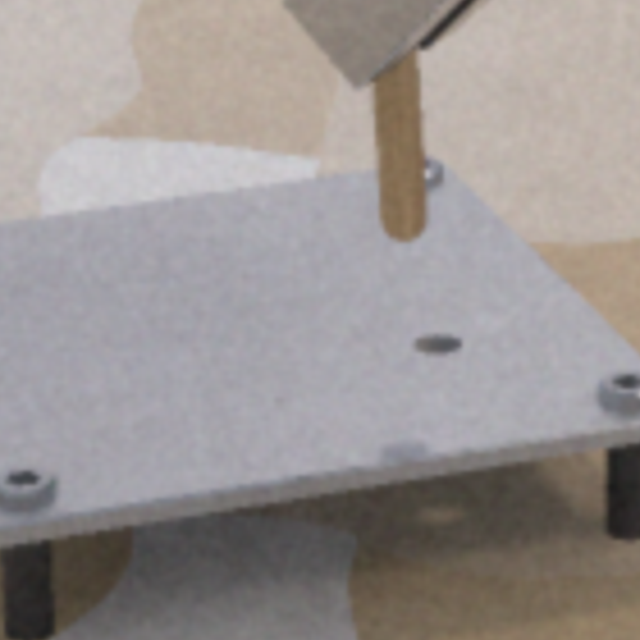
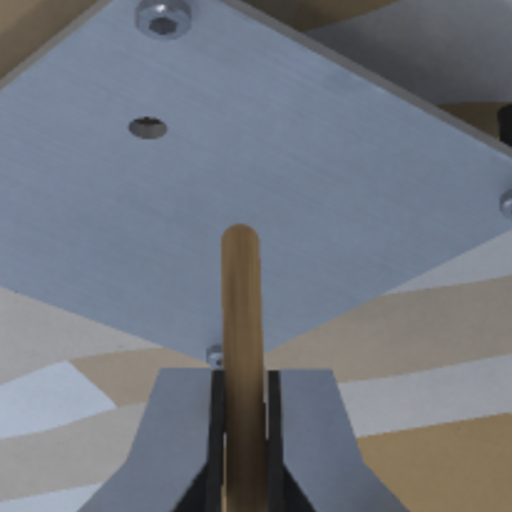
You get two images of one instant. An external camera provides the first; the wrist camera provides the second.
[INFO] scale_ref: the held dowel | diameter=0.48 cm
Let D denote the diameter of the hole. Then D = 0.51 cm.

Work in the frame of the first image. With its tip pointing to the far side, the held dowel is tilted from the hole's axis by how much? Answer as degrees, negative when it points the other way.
1

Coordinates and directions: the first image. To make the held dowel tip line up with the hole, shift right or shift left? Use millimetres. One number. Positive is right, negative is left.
3

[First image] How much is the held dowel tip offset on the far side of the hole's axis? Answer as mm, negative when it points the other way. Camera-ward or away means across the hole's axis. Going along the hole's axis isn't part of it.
-12

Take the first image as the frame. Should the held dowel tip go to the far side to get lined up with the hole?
yes

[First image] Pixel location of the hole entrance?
[437, 344]

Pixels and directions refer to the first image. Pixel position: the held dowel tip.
[405, 239]

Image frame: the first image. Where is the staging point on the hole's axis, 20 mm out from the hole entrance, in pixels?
[434, 163]

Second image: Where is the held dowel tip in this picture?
[239, 226]

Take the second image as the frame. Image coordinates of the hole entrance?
[148, 128]

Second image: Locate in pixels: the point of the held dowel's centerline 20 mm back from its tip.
[243, 378]

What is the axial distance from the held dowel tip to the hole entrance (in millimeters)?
17

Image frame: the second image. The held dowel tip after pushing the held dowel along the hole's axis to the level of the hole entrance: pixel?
[241, 113]

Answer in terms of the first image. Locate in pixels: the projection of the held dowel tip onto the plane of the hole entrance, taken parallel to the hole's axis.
[407, 392]
